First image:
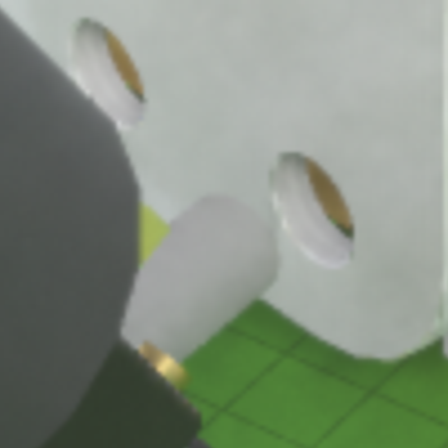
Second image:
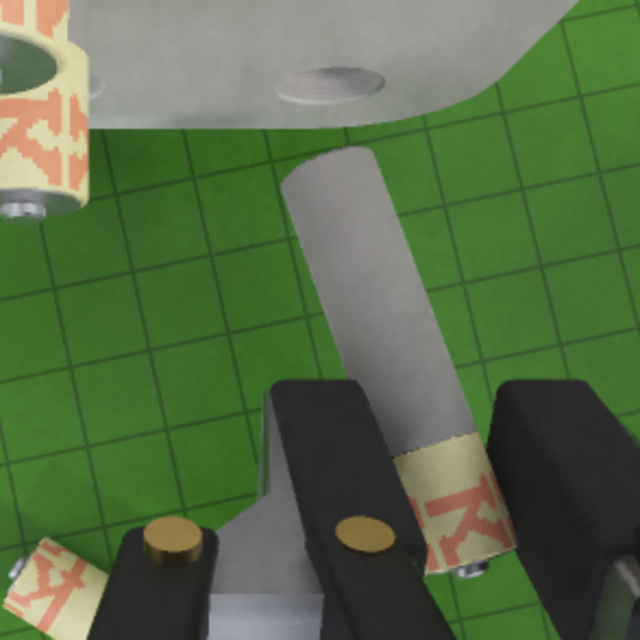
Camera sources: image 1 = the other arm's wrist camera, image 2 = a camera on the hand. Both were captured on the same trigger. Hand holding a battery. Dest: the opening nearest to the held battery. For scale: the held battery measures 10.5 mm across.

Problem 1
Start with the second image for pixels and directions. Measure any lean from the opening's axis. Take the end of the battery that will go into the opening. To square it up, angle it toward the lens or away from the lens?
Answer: Toward the lens

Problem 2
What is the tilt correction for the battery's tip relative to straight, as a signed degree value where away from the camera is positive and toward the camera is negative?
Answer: -4°

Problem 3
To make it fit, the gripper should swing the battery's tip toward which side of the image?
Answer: Right

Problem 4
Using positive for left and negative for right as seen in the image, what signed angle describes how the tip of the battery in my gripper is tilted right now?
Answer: 18°
